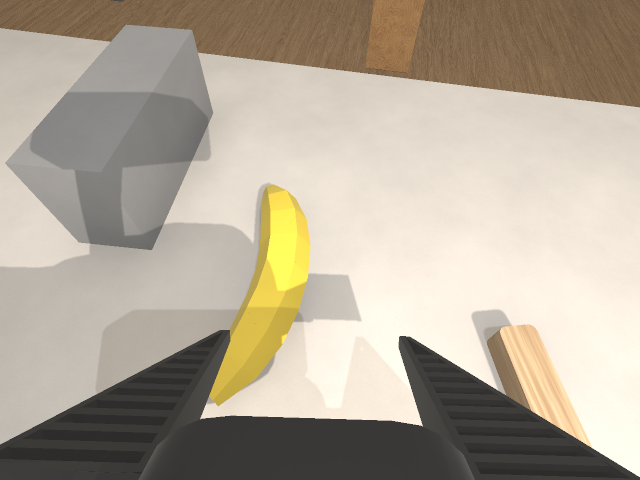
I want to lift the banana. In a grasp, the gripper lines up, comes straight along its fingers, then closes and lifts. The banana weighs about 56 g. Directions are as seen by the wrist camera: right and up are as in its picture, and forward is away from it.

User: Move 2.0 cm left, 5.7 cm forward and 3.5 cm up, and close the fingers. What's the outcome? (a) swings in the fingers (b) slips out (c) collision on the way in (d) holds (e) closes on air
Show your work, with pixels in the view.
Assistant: Open fingertips: (220, 239) and (338, 243)
Their height above the table: 3.2 cm
Way in: clear.
Between the pads: nothing. They close 0.6 cm to the side of it.
Answer: e
